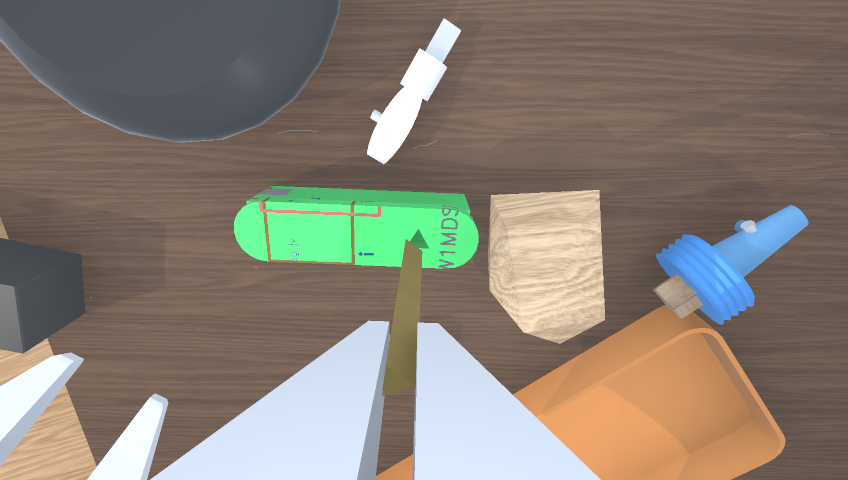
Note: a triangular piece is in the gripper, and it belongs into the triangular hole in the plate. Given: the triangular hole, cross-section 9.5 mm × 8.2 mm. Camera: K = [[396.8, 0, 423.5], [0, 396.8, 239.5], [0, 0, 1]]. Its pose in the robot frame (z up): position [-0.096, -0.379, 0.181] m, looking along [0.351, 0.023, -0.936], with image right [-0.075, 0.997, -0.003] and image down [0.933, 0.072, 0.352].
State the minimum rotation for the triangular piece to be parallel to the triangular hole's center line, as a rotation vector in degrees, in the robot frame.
[0, 0, 0]

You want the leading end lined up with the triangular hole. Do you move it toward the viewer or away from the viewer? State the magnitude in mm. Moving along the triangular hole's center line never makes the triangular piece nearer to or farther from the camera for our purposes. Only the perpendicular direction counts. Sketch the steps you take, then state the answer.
Leading end at (410, 249), triangular hole at (417, 241)
Gap along the axis ≈ 11.5 mm
Pushed straight in, it lands at (411, 238)
Its miss has a component of 2.9 px toward the viewer
Scale that way ≈ 2.36 px/mm
Offset = 2.9 / 2.36 = 1.2 mm
Answer: 1.2 mm away

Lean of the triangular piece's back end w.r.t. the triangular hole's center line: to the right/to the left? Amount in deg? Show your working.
Leading end at (410, 249)
50 mm back along its center line: (401, 323)
If it were straight, that would be at (403, 323)
The difference has a component of 1.6 px to the left
At about 3.99 px/mm, that's 1.6 / 3.99 = 0.4 mm
Its back end leans asin(0.4 / 50) = 0° that way
Answer: 0°

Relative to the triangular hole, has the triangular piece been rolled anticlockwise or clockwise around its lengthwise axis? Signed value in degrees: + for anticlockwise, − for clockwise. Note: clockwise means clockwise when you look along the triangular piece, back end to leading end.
24

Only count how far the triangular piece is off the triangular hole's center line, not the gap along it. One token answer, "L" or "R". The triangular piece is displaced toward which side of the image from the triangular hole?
L

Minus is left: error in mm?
-2.7 mm

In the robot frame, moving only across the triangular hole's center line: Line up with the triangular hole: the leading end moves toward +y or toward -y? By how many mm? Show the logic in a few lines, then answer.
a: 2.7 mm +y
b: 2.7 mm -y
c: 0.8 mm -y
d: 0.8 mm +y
Move to the right ≈ 2.7 mm, along [0.00, 1.00, 0.00]
Move away from the viewer ≈ 1.2 mm, along [1.00, 0.00, 0.00]
y: 2.7 × 1.0 + 1.2 × 0.0 = 2.7 mm
Answer: a

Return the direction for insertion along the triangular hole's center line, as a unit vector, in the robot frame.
[0.00, 0.00, -1.00]
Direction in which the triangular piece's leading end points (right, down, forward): [0.01, -0.35, 0.94]
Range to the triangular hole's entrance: 15.8 cm
